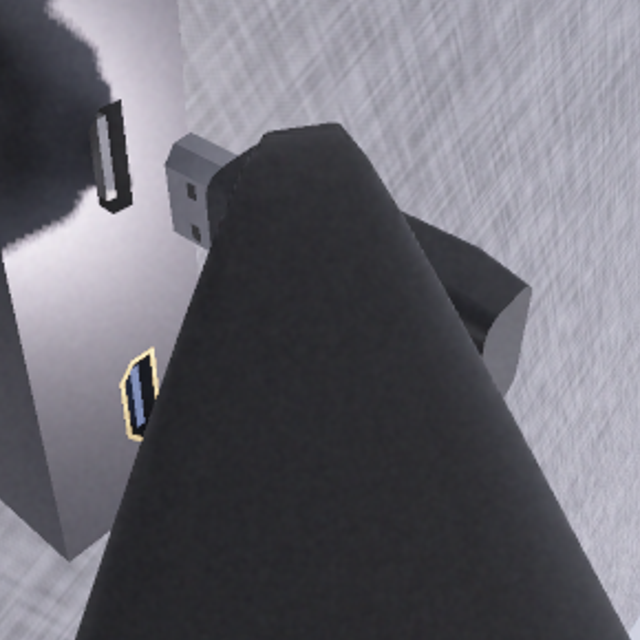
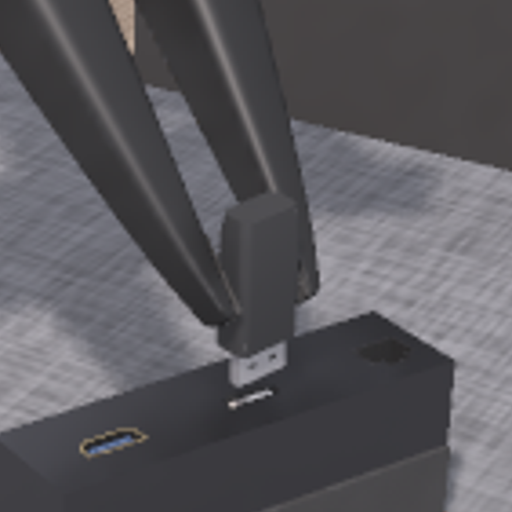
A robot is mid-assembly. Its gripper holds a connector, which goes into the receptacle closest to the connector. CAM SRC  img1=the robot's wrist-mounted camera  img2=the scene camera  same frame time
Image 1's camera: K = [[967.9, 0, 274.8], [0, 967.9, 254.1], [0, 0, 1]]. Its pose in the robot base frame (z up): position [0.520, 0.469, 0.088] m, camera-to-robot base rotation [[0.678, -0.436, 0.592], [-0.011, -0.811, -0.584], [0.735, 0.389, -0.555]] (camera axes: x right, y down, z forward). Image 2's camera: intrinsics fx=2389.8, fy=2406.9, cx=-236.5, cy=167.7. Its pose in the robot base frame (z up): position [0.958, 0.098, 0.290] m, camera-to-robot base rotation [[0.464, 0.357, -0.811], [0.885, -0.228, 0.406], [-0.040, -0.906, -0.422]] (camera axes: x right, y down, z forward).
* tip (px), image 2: (254, 373)
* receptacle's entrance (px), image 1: (110, 161)
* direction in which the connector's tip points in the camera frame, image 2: [0.07, 0.88, 0.47]
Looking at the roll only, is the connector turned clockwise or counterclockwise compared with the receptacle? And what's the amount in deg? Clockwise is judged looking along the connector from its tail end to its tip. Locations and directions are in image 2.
counterclockwise, 5 deg
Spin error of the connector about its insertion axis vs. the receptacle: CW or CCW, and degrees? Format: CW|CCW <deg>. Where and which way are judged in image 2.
CCW 5
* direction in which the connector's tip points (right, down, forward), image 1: [-0.76, -0.41, 0.50]
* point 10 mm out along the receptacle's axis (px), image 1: (167, 191)
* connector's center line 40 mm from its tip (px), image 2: (260, 219)
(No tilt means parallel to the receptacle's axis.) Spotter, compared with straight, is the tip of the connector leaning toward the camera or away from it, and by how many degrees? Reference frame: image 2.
Away from the camera, 3°
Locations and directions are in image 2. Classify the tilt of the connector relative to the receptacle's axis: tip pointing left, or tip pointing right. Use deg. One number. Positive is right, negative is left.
1
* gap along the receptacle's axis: 8 mm
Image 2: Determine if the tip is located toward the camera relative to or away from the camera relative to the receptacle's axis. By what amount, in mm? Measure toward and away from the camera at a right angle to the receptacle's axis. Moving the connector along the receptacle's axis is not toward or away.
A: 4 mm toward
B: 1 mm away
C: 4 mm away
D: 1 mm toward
A
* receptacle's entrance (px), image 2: (250, 395)
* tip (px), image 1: (181, 189)
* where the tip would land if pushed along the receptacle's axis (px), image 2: (252, 404)
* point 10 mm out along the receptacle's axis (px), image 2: (252, 357)
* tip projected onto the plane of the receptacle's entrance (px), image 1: (135, 165)
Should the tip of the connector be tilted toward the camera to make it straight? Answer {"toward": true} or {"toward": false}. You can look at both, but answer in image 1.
{"toward": false}
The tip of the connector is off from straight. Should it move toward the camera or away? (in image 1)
away
